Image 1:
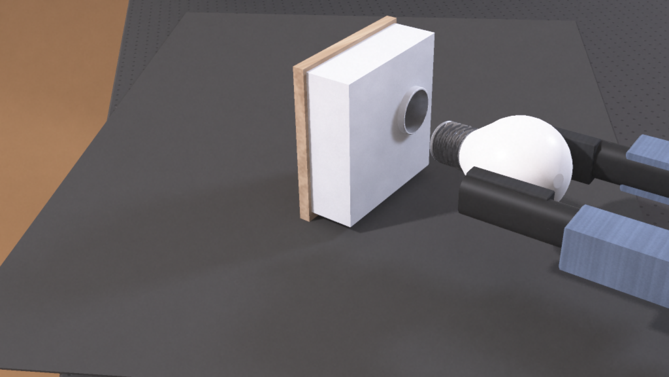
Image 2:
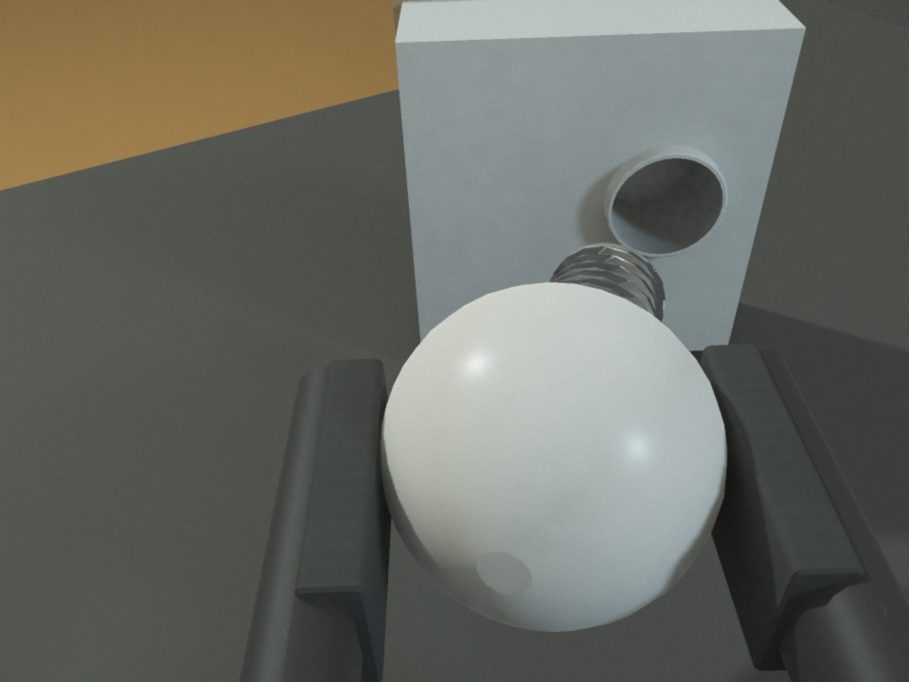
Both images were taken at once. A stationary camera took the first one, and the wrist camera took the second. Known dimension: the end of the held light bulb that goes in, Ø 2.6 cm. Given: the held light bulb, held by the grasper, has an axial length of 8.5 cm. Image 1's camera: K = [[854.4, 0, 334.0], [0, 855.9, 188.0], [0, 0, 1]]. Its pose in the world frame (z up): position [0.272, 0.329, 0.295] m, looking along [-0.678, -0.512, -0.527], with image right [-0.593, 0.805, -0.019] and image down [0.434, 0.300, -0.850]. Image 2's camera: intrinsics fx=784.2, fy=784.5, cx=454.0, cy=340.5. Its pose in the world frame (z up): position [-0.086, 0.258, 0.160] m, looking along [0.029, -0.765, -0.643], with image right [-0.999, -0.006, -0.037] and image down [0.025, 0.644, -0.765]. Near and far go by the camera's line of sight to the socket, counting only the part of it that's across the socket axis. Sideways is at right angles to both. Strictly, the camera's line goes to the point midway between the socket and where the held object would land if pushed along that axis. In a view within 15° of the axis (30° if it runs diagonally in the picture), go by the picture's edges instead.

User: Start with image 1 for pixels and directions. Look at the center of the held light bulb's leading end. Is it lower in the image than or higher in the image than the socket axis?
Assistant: Lower

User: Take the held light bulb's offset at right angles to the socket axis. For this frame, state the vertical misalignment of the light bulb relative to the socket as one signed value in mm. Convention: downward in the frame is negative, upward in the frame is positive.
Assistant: -12 mm

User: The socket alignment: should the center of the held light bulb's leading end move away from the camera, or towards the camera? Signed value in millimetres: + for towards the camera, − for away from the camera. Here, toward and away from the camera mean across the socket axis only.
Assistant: -15

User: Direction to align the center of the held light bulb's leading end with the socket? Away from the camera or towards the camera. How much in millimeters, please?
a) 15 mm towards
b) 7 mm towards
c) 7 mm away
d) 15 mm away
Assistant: d

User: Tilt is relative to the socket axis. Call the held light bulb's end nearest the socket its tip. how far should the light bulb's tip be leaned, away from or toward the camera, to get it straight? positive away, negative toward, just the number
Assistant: -20°

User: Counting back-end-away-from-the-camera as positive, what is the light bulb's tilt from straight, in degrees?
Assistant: -20 degrees
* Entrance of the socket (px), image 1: (416, 111)
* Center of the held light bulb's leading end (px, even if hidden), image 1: (445, 141)
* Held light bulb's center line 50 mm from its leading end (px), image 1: (507, 163)
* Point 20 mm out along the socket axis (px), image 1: (445, 119)
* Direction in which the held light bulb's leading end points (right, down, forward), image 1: [-0.57, -0.28, 0.77]
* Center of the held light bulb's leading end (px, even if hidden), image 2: (607, 293)
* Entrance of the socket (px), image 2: (666, 208)
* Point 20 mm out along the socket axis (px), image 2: (684, 252)
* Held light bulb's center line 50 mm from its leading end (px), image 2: (559, 422)
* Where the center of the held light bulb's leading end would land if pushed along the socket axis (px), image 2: (589, 219)
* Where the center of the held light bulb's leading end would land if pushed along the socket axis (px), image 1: (399, 127)
